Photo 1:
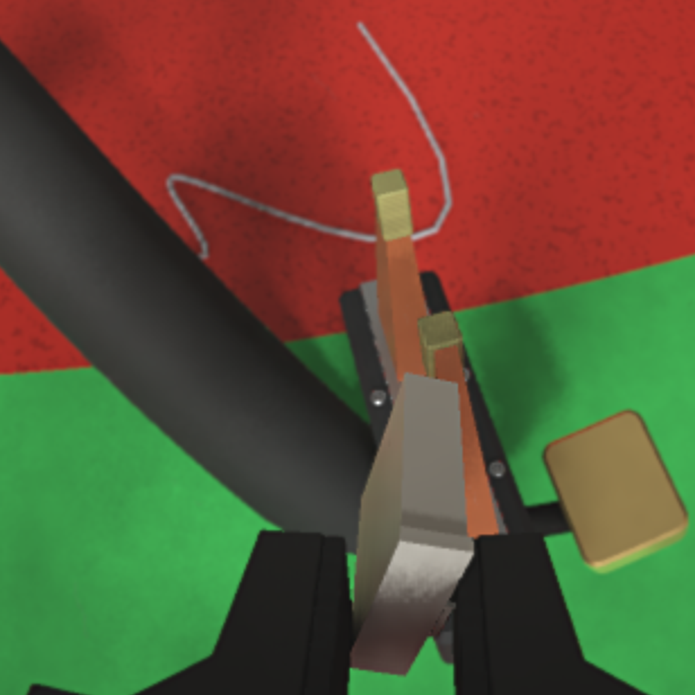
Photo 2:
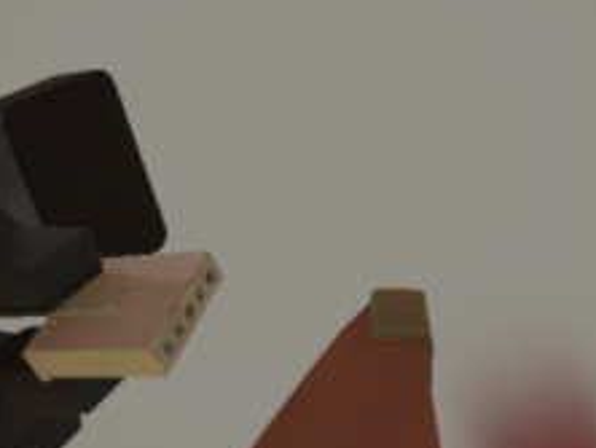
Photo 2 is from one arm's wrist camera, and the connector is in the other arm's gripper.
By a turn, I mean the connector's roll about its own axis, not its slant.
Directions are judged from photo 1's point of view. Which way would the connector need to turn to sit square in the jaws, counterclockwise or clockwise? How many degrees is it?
15° counterclockwise
